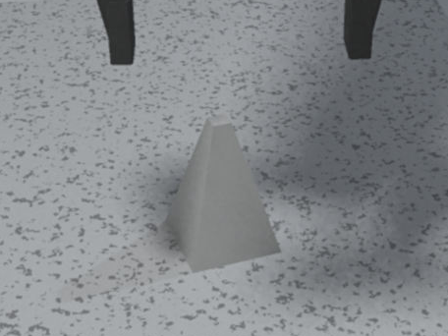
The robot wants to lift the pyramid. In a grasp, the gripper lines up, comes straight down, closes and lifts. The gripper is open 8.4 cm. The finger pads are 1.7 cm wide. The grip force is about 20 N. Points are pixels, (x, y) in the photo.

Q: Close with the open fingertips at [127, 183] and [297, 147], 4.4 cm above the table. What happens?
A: It's held firmly, and lifts cleanly.
